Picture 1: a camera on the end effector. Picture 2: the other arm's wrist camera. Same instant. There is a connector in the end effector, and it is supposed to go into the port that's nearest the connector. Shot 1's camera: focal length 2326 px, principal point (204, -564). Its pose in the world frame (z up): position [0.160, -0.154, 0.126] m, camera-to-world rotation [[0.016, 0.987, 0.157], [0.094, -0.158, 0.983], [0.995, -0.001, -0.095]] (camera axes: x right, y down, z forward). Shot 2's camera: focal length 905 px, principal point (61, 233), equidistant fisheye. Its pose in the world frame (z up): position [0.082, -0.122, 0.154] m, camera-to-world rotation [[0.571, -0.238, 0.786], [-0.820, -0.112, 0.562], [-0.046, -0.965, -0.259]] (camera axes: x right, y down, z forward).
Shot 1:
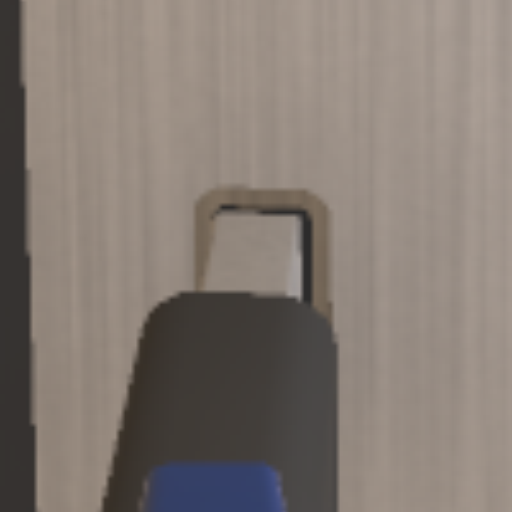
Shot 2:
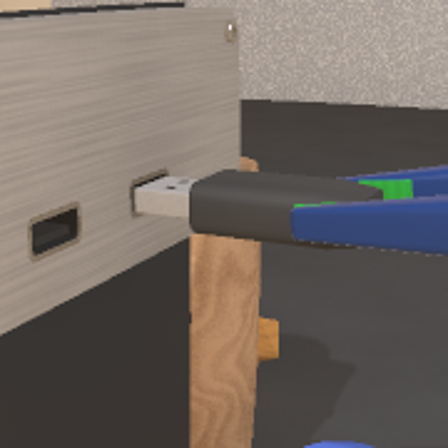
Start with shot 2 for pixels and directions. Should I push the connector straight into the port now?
Yes. It's lined up and straight, so push it straight in.
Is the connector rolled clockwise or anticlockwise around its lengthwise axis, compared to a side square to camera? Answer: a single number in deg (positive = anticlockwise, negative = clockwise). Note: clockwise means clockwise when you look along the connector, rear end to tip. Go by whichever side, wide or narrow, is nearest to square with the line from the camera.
15
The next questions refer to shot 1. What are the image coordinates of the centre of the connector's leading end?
(259, 318)
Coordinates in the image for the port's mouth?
(263, 319)
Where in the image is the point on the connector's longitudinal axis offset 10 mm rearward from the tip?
(244, 427)
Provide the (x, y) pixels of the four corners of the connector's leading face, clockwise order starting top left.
(214, 210), (300, 212), (302, 424), (218, 421)
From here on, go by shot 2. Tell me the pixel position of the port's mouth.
(150, 192)
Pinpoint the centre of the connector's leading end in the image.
(150, 193)
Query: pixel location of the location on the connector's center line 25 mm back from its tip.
(275, 207)
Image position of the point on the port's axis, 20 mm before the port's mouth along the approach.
(248, 202)
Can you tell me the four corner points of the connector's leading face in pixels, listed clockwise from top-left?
(133, 188), (165, 176), (166, 199), (134, 212)
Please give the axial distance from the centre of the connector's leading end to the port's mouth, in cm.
0.01 cm
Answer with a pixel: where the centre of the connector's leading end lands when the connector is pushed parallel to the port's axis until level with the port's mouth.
(149, 193)
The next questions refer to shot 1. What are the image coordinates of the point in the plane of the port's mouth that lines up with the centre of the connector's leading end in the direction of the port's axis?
(259, 316)
